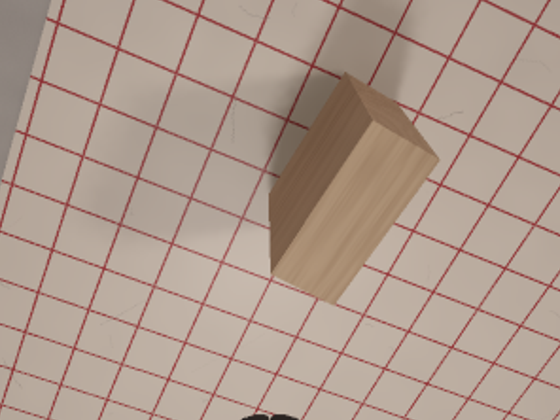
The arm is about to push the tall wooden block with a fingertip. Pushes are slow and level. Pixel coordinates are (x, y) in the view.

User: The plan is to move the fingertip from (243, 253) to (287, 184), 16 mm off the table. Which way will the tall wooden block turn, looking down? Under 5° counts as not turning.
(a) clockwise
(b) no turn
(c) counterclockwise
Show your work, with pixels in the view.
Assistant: In the view, it goes mostly up.
The center of mass is at (339, 180). Projected to the push's height, it's at (334, 161).
The push's line passes left of the center of mass.
Pushing up, left of the center of mass, turns it clockwise.
Answer: a
